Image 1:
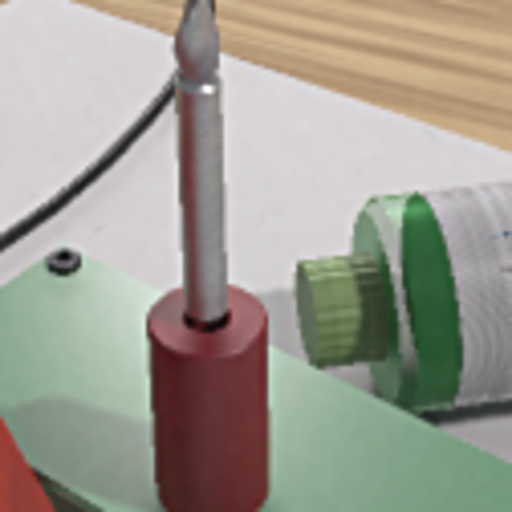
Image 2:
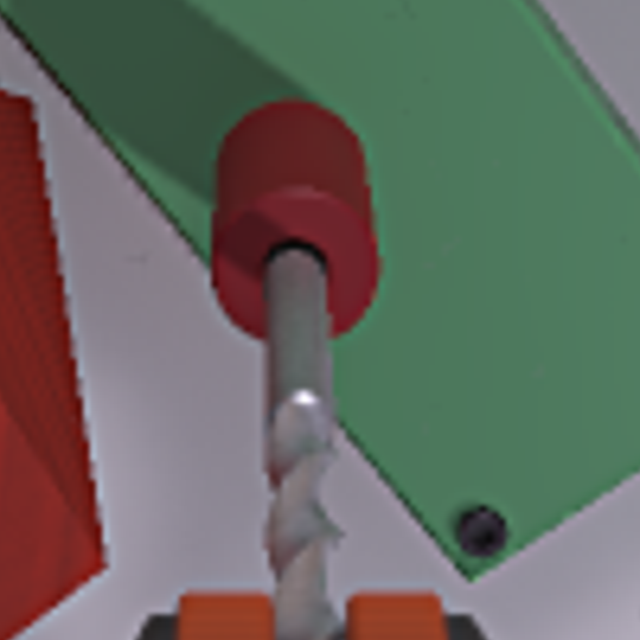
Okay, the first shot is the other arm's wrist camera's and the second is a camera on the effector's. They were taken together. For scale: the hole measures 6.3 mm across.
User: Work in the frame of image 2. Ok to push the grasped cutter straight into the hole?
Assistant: Yes. It's lined up and straight, so push it straight in.
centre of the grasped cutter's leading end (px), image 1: (206, 310)
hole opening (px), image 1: (206, 317)
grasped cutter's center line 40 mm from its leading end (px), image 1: (196, 52)
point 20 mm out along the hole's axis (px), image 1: (202, 194)
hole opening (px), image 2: (295, 271)
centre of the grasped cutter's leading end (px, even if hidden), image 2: (294, 277)
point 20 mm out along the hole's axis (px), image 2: (298, 349)
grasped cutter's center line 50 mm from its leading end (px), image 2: (303, 500)
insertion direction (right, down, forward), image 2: [0.00, -0.42, 0.91]
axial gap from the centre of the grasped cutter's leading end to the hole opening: 0.1 cm
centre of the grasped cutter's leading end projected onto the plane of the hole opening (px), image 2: (294, 272)
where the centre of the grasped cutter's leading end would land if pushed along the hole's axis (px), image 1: (206, 317)
